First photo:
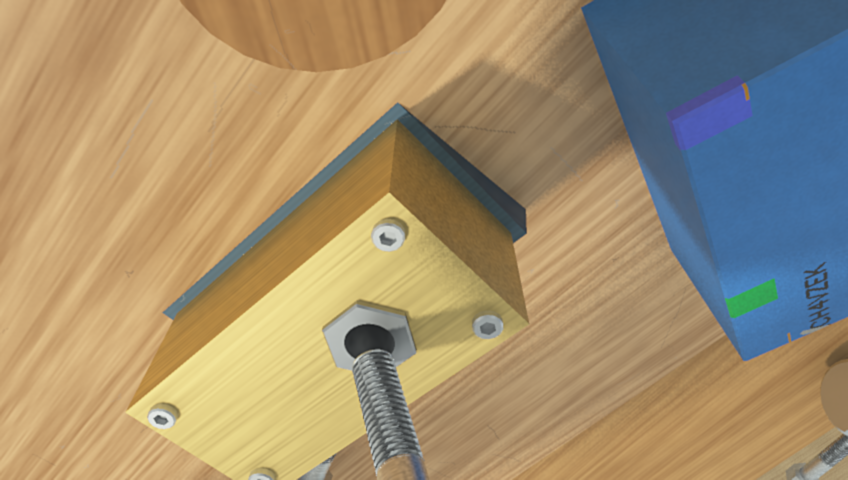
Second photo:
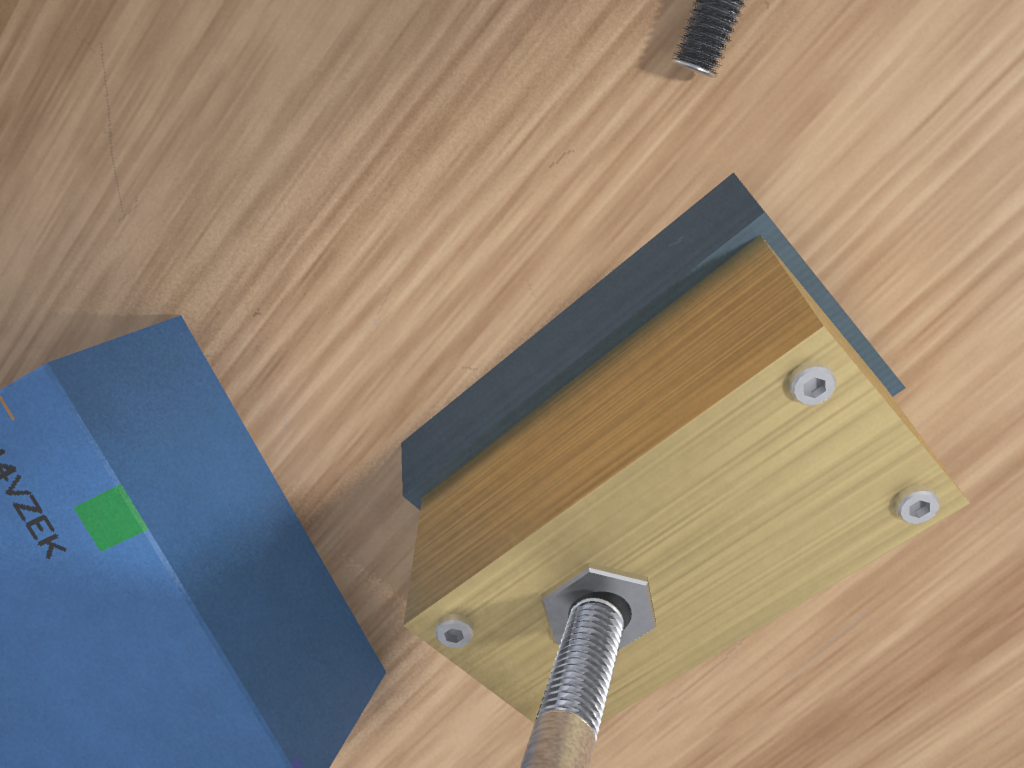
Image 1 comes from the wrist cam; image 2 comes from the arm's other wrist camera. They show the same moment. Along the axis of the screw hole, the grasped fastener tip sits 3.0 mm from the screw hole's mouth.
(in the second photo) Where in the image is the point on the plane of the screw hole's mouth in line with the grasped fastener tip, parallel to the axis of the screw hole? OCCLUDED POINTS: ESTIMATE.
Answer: (595, 604)
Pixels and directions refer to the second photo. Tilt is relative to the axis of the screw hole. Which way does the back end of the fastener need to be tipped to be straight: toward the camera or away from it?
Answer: The back end needs to be tipped away from the camera.
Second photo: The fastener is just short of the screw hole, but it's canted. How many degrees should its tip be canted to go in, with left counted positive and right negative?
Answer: +14°
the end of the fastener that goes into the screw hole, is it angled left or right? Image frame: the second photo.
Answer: right
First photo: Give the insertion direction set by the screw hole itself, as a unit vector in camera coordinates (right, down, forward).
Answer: [0.01, -0.52, 0.86]
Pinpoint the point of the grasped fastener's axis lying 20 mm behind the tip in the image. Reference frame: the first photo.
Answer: (397, 456)
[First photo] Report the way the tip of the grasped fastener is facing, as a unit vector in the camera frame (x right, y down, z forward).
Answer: [-0.26, -0.58, 0.77]
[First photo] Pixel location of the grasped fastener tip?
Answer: (372, 363)
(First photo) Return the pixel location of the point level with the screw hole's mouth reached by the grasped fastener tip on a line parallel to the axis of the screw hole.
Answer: (373, 352)
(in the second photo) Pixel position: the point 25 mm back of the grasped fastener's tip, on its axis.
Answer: (559, 750)
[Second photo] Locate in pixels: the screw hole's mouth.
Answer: (599, 615)
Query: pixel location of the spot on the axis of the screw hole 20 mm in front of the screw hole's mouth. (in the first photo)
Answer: (359, 427)
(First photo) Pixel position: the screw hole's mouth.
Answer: (369, 343)
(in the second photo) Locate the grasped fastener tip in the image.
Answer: (597, 619)
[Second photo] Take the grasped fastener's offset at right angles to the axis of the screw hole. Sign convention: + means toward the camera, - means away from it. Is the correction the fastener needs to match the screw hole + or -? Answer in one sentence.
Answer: The correction is -.
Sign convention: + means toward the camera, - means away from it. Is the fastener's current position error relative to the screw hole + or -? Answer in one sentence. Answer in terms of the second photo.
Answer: The error is +.
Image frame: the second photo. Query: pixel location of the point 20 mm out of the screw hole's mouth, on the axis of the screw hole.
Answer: (613, 728)
